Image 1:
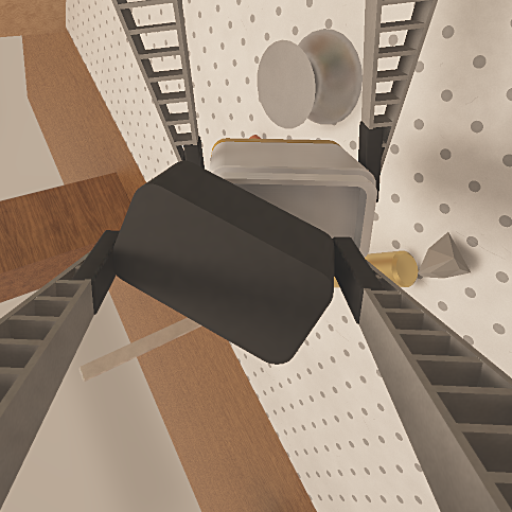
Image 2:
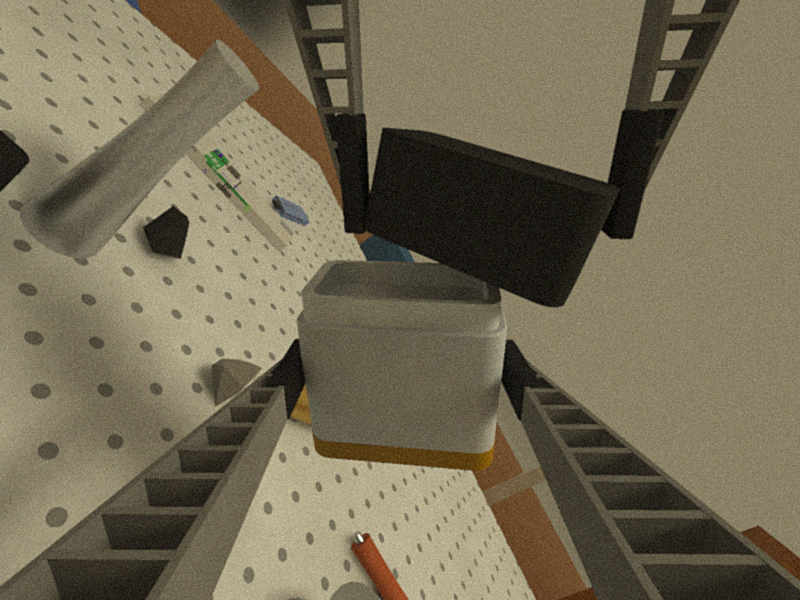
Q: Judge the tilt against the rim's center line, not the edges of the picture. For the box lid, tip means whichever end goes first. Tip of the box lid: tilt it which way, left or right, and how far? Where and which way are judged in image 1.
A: 13° to the left
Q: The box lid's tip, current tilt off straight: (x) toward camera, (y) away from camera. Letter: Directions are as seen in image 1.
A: y
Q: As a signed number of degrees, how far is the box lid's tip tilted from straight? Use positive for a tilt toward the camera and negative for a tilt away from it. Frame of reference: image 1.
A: -3°
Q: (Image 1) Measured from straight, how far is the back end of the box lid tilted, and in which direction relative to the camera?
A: 3°, toward the camera
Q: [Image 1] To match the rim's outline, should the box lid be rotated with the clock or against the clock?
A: against
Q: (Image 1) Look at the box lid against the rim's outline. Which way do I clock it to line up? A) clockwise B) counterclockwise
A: B
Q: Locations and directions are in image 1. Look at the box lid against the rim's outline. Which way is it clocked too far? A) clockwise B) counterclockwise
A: A
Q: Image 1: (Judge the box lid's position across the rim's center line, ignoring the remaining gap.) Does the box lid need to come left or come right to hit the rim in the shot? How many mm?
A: Right, 20.3 mm
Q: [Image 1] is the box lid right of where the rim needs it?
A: no
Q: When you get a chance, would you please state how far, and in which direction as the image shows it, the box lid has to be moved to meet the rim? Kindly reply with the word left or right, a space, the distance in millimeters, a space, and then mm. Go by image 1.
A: right 20.3 mm
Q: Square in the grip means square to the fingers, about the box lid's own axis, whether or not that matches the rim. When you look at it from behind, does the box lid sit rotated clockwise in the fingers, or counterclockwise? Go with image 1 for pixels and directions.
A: clockwise
